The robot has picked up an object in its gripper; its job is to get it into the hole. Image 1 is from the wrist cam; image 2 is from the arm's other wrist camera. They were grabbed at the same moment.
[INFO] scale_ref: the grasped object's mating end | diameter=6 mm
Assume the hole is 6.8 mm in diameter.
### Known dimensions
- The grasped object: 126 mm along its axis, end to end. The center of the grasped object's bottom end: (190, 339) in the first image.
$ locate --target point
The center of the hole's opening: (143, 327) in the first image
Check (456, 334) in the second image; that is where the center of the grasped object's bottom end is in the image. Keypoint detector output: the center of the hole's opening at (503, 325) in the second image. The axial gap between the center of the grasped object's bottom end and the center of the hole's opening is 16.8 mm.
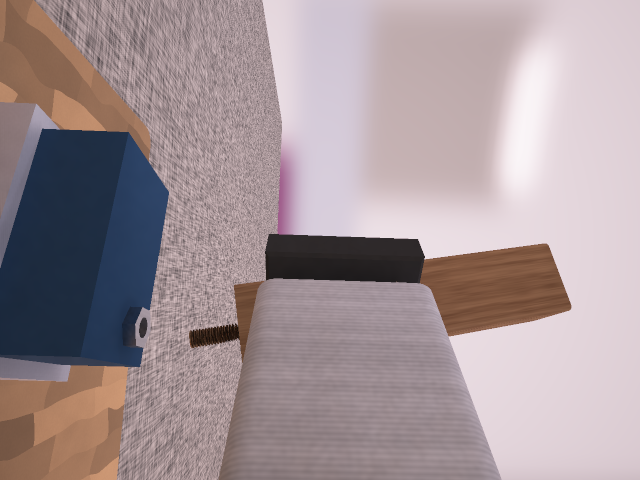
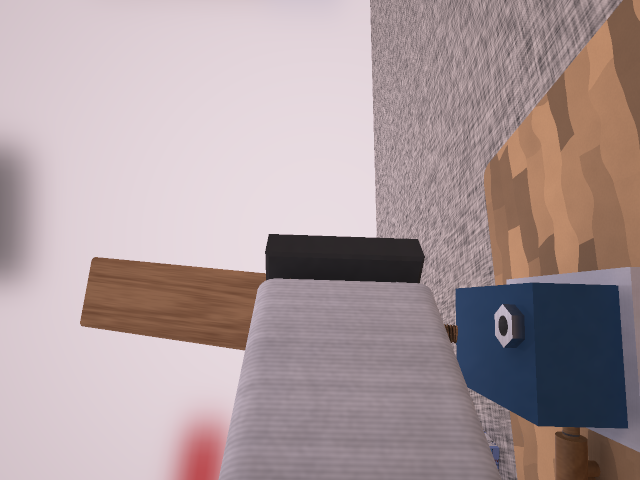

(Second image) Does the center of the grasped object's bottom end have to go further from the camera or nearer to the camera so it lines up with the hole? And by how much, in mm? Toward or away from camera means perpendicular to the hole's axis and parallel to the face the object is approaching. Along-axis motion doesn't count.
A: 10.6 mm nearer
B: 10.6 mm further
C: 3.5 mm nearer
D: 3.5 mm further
D
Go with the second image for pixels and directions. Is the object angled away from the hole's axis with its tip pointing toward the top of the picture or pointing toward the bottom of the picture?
Down
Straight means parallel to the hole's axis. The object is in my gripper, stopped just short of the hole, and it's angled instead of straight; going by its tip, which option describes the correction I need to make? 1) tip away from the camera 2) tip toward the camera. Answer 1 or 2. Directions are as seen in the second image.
1
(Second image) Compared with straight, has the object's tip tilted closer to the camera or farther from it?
Closer to the camera.
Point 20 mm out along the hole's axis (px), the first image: (204, 329)
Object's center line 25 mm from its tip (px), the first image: (268, 326)
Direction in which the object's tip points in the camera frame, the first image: [-0.98, 0.13, -0.16]
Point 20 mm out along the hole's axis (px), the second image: (442, 323)
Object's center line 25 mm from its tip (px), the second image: (378, 324)
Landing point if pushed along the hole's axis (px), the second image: (508, 335)
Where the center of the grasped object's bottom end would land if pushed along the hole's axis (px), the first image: (138, 337)
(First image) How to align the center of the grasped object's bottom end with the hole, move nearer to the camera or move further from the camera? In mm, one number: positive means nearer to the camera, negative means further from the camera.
-3.4
